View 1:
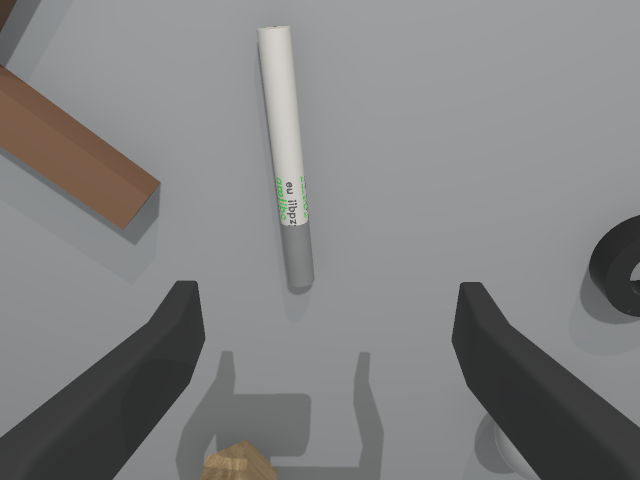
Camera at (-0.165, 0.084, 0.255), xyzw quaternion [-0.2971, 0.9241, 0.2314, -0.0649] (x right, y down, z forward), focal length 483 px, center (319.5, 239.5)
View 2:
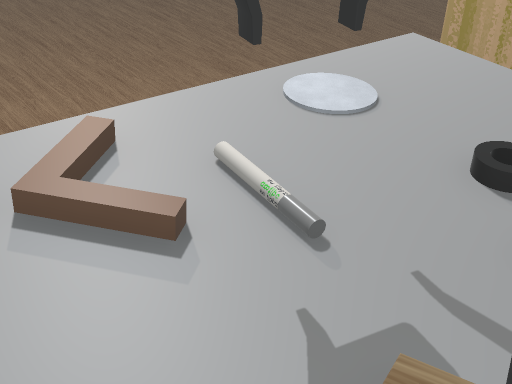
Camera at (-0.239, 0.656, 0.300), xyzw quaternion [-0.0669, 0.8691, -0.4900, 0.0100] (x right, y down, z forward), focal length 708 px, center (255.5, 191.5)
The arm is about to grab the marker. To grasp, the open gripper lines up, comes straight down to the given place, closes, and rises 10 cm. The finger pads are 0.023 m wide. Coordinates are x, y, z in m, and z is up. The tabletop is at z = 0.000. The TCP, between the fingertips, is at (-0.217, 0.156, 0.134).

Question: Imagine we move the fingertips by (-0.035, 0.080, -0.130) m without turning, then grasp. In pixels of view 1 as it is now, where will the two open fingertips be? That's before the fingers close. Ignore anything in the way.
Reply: (237, 299) and (361, 300)

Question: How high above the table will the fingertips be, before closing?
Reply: 0.004 m

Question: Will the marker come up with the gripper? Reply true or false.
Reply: false

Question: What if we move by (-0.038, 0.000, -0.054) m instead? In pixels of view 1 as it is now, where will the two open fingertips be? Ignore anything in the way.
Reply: (309, 279) and (492, 280)

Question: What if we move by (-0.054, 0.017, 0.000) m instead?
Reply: (312, 417) and (536, 420)

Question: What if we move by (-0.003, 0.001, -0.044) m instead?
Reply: (231, 250) and (432, 251)

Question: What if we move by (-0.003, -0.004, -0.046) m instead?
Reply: (242, 237) and (442, 238)

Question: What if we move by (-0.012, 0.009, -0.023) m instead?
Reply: (234, 305) and (449, 307)

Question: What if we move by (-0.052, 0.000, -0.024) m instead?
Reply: (336, 339) and (542, 340)

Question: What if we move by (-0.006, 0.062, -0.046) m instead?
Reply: (170, 348) and (344, 349)

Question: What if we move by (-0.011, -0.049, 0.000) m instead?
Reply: (322, 212) and (609, 213)
